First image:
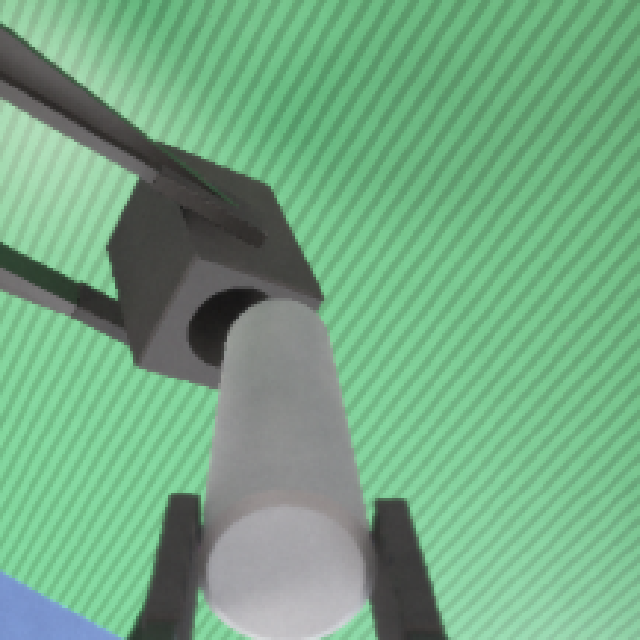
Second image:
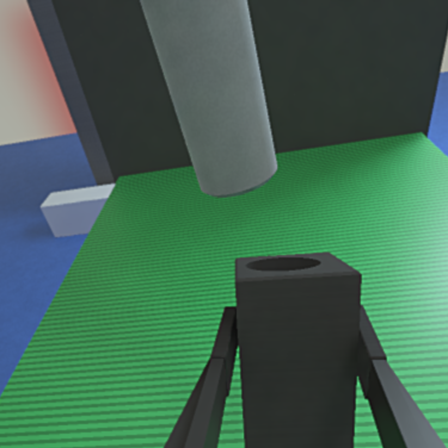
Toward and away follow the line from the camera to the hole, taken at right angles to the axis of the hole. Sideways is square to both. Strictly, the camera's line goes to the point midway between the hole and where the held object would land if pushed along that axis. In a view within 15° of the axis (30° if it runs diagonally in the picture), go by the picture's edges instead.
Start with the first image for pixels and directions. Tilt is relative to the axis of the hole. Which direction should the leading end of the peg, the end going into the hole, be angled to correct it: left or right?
left

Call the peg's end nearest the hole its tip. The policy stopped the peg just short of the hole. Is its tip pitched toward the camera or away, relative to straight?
Its tip is pitched away from the camera.

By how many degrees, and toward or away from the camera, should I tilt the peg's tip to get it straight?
24 degrees, toward the camera.

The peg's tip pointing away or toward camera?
away

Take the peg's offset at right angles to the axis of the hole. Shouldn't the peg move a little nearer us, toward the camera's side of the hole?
No

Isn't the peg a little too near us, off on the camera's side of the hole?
Yes

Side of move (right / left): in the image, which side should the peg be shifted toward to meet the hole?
Left

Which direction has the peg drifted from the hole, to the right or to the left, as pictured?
It has drifted to the right.

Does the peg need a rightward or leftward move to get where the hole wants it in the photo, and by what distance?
Leftward, 10 mm
